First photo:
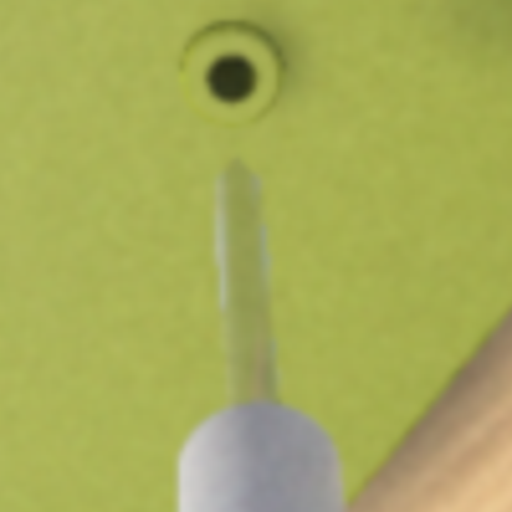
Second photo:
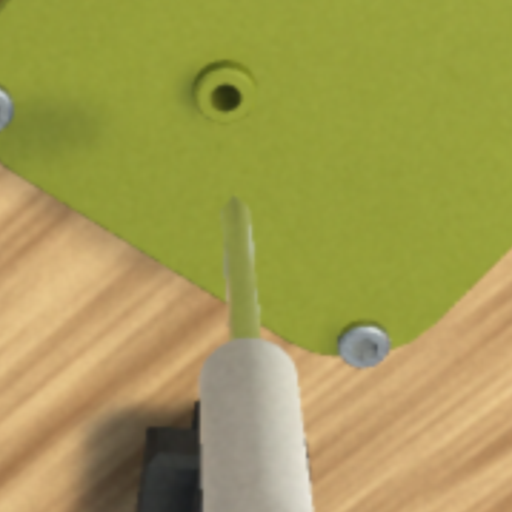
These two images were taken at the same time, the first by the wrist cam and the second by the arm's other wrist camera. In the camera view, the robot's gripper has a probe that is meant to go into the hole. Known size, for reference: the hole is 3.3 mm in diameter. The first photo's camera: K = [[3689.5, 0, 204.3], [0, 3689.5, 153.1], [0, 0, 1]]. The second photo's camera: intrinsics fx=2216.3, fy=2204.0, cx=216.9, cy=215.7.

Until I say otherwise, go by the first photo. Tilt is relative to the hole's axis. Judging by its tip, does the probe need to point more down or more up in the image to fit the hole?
down

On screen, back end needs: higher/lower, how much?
Higher, 9°
